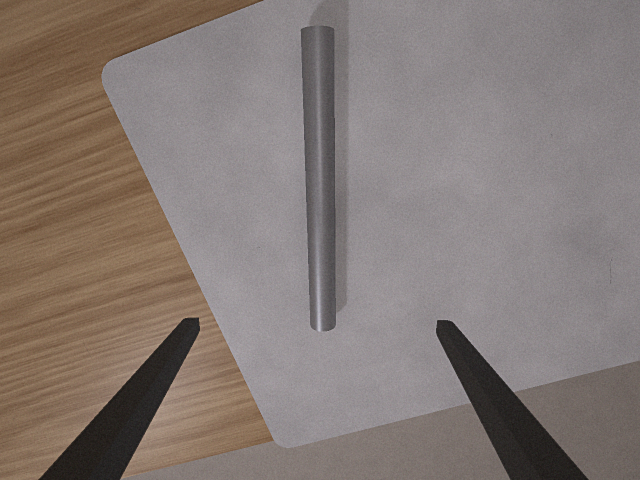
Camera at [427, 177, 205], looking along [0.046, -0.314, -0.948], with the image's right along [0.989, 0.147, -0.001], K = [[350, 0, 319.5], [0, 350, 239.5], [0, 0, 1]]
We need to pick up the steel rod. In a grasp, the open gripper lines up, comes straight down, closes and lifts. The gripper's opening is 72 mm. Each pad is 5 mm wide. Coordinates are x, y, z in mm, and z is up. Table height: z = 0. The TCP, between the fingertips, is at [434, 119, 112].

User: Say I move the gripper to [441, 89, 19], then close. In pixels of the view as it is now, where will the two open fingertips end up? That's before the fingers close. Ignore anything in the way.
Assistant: [260, 283] and [383, 284]

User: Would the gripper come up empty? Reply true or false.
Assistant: true
